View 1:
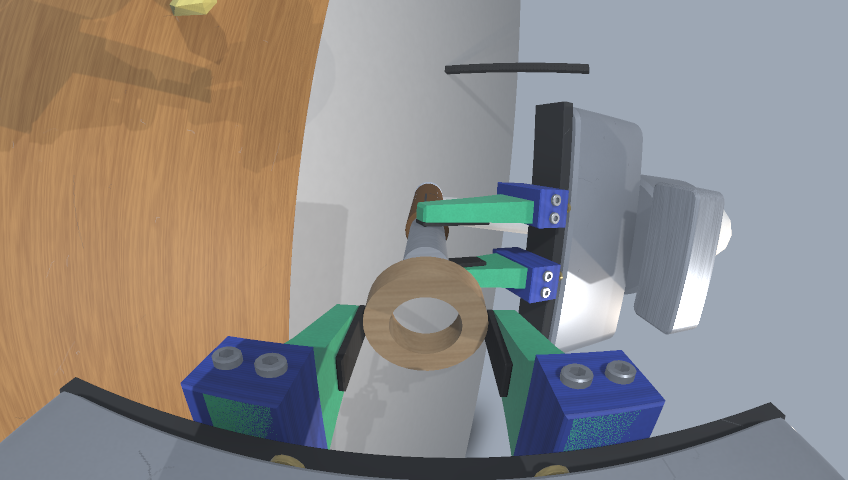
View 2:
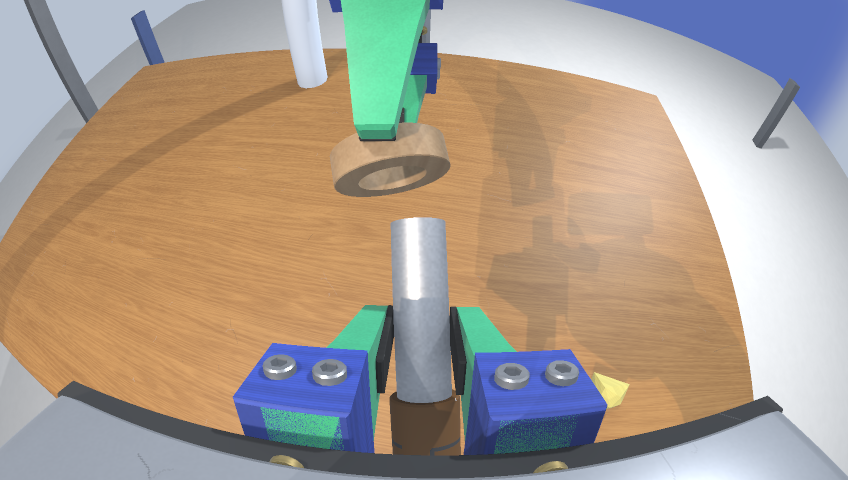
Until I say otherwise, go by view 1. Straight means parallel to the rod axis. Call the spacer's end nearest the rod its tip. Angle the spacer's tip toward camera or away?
away
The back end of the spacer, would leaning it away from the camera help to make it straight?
No
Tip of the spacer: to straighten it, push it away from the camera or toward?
Away
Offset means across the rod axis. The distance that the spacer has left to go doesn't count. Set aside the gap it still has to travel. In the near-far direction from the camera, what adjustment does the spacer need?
Move it nearer the camera.
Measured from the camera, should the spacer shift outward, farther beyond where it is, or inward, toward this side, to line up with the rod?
Inward
